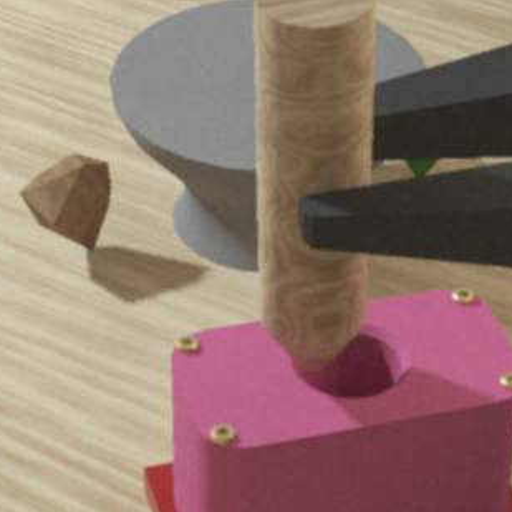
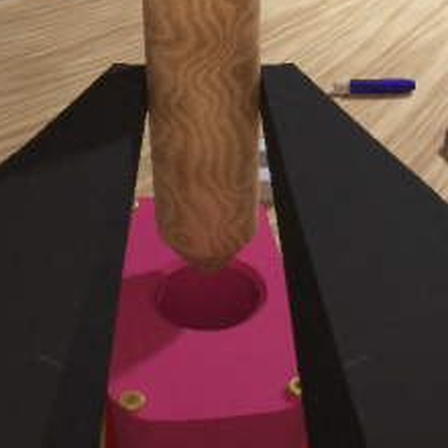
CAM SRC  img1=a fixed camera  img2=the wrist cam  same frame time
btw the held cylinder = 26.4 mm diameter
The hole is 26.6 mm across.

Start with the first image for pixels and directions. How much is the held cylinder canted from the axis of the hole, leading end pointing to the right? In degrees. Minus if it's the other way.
2
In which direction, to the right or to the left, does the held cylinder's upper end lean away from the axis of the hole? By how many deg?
left, 2°
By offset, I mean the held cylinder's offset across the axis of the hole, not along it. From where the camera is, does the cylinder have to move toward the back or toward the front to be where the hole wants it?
back
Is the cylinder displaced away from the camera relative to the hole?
No
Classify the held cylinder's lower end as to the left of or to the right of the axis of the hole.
left
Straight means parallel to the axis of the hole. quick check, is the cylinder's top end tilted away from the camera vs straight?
no
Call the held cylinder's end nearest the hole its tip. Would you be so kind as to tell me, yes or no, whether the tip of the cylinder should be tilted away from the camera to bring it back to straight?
No
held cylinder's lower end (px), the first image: (312, 361)
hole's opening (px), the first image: (350, 359)
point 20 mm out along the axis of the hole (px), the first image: (354, 297)
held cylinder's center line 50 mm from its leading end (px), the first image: (313, 202)
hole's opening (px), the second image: (207, 290)
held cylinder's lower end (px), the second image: (208, 265)
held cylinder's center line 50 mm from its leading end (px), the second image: (204, 117)
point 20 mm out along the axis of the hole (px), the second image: (207, 239)
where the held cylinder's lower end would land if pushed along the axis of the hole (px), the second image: (208, 266)
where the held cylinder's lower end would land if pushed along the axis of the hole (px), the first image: (312, 362)
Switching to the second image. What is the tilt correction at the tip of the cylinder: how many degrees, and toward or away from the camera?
2° away from the camera
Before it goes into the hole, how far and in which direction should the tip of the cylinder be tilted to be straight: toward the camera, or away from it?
2° away from the camera
